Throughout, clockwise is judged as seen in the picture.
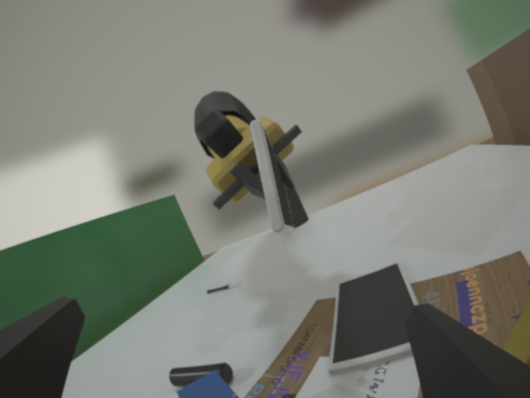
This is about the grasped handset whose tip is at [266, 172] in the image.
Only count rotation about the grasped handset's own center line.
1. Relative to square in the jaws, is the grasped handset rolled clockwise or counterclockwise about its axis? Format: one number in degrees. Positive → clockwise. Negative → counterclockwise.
31
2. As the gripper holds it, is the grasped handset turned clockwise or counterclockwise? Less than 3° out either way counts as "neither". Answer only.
Clockwise
